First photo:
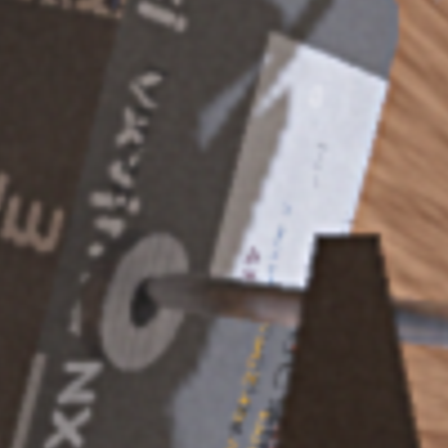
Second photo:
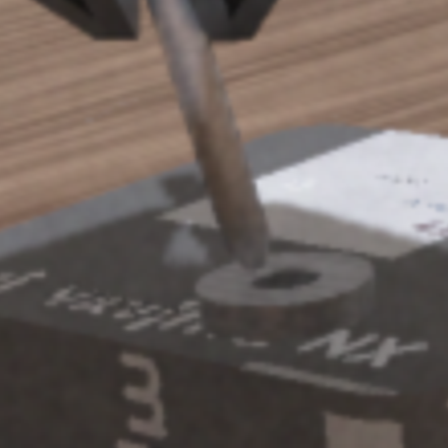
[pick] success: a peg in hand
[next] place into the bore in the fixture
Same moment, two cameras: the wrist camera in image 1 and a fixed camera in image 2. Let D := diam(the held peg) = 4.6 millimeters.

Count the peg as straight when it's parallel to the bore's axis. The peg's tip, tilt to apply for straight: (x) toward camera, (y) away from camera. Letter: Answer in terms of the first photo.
x

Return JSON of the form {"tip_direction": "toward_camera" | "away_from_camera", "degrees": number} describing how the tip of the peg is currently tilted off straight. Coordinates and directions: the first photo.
{"tip_direction": "away_from_camera", "degrees": 8}

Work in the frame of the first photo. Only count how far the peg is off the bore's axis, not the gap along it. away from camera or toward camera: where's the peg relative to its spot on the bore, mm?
toward camera, 1.8 mm

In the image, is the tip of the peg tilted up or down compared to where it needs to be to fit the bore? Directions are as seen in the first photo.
down
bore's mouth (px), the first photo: (147, 302)
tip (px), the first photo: (152, 288)
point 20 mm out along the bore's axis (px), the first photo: (289, 349)
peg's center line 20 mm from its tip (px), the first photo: (291, 305)
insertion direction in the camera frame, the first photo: [-0.85, -0.24, 0.47]
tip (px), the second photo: (255, 267)
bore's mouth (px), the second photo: (284, 278)
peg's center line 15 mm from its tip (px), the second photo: (208, 116)
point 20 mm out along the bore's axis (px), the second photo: (262, 69)
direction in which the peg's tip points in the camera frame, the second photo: [0.30, 0.91, 0.30]
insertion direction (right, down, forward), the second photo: [0.12, 0.93, 0.34]
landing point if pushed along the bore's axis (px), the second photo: (257, 280)
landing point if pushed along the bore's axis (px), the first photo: (144, 285)
